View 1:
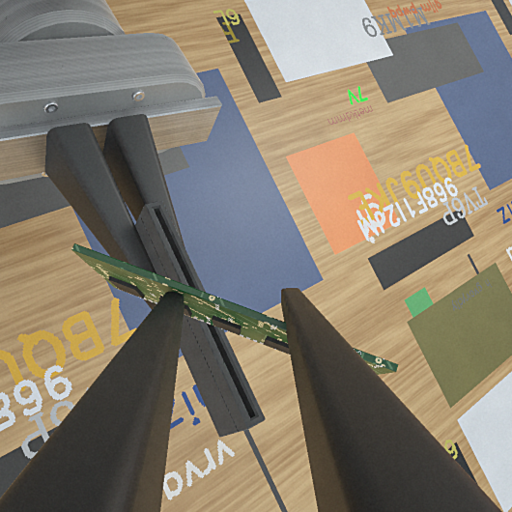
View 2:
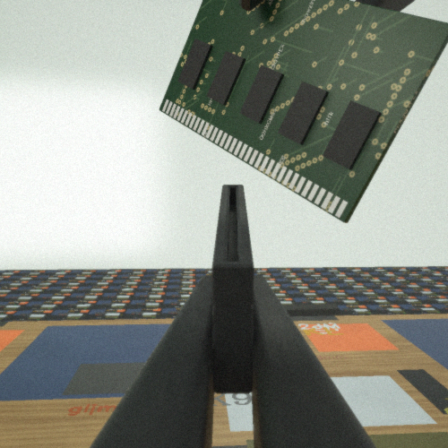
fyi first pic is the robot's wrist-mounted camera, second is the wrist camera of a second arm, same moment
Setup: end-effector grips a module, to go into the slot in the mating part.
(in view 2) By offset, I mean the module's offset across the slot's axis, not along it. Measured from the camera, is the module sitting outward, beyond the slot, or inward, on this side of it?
Outward
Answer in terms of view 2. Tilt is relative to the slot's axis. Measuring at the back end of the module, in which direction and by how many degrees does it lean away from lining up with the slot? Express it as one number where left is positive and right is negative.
-25°
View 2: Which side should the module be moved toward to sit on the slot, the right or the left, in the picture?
left
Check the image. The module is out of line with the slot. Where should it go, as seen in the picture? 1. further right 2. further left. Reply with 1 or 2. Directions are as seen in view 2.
2
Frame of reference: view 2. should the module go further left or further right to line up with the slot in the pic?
further left
